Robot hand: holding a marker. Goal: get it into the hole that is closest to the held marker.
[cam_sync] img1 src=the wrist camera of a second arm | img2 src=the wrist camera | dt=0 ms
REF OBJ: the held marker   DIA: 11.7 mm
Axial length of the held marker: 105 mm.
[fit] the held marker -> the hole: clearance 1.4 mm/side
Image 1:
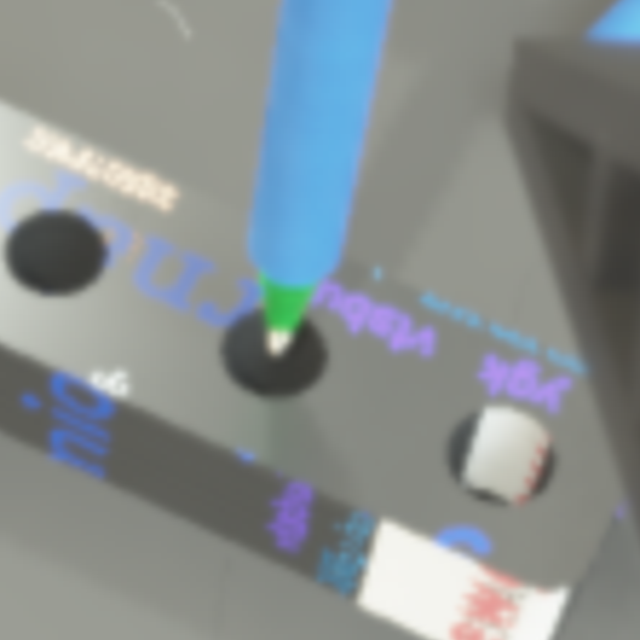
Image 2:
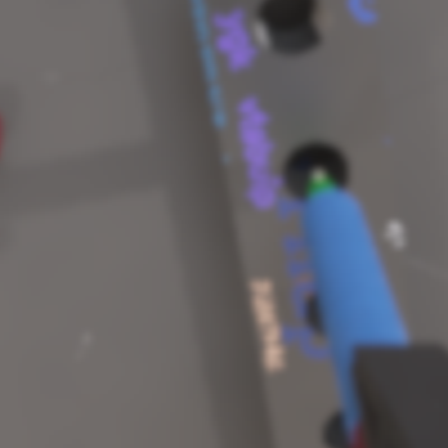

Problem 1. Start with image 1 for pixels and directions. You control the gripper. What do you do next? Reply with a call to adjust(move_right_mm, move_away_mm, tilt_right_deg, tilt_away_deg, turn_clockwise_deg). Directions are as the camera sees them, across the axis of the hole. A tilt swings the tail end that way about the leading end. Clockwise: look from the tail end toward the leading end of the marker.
adjust(-0.3, 0.1, 0, 0, 0)
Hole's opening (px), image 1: (274, 352)
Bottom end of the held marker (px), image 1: (276, 348)
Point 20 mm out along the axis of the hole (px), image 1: (288, 266)
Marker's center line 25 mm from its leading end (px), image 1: (295, 238)
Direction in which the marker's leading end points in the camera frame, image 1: [-0.02, 0.45, 0.89]
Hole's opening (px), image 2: (316, 173)
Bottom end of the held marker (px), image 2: (316, 174)
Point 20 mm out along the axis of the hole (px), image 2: (327, 210)
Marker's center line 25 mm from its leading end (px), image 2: (331, 222)
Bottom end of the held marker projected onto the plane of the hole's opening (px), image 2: (316, 172)
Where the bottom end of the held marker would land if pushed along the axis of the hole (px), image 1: (275, 353)
